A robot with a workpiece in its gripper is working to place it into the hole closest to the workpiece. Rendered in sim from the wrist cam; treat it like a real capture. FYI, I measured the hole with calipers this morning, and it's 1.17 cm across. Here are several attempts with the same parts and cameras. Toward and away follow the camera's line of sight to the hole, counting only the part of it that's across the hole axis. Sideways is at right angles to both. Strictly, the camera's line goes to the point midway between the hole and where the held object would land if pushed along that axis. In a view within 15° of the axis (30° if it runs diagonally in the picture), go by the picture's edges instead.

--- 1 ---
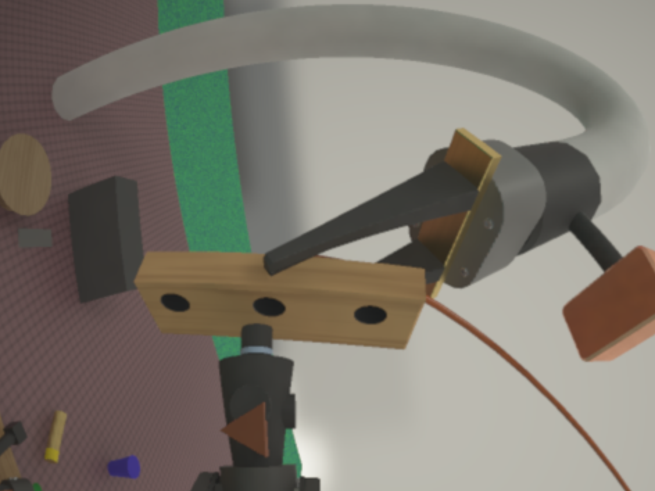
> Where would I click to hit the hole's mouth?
[269, 307]
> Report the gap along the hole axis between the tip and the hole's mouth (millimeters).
9.0 mm

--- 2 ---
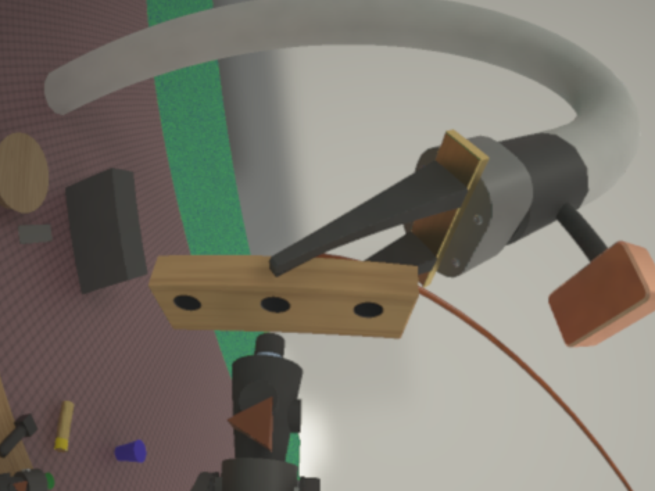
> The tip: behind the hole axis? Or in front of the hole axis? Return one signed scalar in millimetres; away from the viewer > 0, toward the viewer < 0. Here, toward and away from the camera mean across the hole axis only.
0.0
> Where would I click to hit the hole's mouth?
[275, 305]
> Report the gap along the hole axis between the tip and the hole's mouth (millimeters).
15.2 mm

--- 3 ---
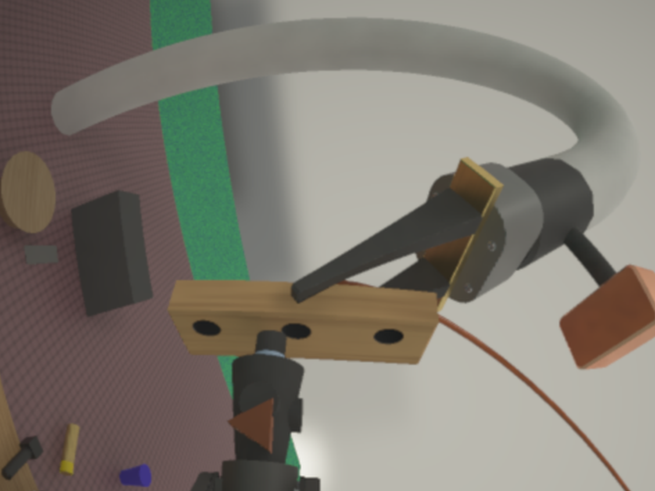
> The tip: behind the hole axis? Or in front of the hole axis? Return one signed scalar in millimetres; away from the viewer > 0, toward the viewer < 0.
-6.6
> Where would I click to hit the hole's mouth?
[296, 331]
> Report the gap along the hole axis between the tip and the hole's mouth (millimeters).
7.2 mm
